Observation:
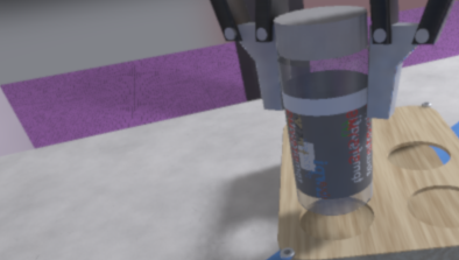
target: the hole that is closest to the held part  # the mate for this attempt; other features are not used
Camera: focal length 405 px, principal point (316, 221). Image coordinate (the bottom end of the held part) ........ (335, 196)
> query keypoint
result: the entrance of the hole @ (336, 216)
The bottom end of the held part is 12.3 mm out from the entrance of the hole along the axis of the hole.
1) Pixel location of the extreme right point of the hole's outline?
(373, 213)
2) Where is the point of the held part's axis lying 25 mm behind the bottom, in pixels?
(331, 151)
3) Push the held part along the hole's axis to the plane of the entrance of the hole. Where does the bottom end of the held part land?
(336, 215)
